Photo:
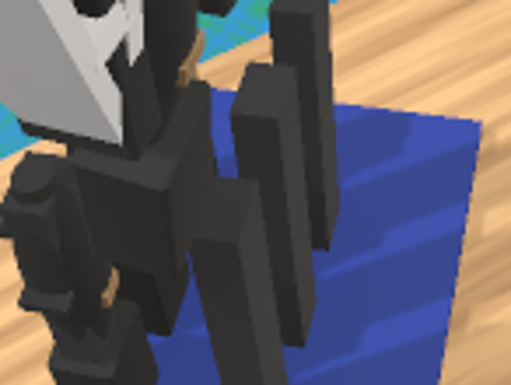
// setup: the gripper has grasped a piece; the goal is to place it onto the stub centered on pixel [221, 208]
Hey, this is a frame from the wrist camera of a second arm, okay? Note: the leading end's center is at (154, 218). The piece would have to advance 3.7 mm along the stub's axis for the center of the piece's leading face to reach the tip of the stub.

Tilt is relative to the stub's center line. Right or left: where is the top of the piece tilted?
right
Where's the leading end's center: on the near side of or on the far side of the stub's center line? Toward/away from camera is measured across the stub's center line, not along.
near side
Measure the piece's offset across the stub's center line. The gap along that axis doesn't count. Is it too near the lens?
Yes
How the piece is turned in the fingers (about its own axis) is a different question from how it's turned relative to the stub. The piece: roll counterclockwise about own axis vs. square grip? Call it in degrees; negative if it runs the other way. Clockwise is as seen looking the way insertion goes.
4.1
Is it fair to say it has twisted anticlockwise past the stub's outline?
No
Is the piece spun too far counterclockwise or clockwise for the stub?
Clockwise
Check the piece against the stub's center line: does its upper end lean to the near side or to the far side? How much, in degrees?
10.7° to the near side
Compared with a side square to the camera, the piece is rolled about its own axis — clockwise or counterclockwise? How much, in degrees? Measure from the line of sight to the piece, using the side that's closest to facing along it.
27.3° clockwise
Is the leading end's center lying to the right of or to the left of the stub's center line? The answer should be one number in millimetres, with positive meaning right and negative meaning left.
-10
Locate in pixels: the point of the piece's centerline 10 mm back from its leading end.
(149, 182)
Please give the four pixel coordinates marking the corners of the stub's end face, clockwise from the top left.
(206, 174), (257, 181), (238, 243), (184, 236)
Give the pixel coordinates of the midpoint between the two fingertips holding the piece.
(138, 56)
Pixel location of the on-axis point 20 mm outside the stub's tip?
(204, 112)
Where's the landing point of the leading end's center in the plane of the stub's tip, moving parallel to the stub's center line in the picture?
(158, 234)
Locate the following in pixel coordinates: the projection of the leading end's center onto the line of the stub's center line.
(218, 191)
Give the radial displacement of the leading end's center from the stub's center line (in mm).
10
